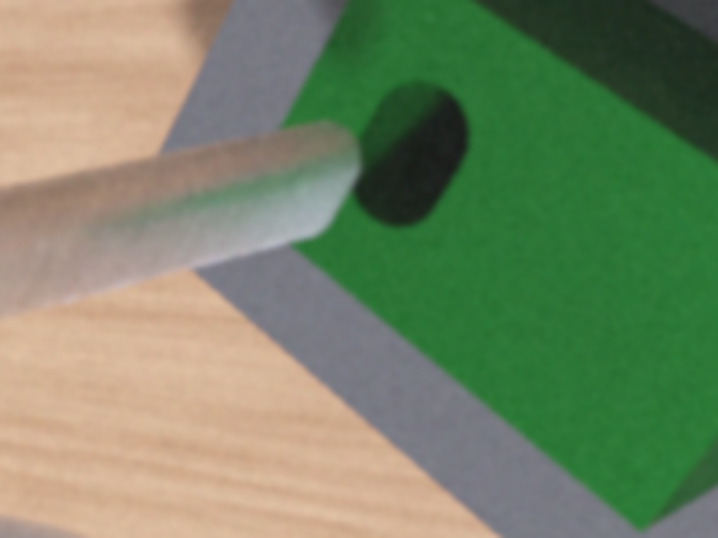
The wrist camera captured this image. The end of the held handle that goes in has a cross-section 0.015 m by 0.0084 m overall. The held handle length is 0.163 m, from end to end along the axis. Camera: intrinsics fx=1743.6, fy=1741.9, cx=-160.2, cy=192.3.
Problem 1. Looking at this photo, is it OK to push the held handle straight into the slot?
Yes. It's lined up and straight, so guide it straight in.
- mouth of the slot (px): [407, 155]
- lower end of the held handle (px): [334, 174]
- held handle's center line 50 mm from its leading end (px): [62, 239]
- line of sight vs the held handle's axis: 33 deg
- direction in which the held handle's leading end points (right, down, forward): [0.74, -0.14, 0.66]
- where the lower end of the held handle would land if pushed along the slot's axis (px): [407, 157]
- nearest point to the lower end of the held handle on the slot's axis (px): [333, 172]
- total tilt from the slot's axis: 0 deg
